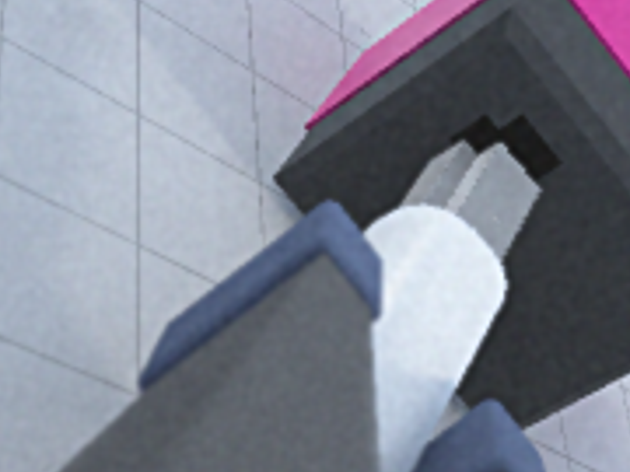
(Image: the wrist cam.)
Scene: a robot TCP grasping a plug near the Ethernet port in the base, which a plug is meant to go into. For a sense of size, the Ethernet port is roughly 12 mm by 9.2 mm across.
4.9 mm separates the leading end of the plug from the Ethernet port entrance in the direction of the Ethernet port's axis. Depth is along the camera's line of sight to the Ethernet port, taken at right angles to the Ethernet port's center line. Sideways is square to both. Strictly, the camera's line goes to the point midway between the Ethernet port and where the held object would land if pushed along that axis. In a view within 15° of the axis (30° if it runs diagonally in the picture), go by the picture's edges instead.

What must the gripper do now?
Swing the plug's rear end 2.8° to the right and 7.8° nearer to the camera, pivoting on its tip. Move the plug 0.7 mm to the right and 0.7 mm nearer to the camera. Then slide it straight in.
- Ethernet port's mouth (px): x=499, y=166
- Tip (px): x=480, y=188
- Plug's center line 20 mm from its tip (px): x=414, y=296
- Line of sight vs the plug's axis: 37.2°
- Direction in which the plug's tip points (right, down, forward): [0.37, -0.54, 0.76]
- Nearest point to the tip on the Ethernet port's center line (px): x=489, y=186
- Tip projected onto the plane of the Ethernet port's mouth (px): x=491, y=168
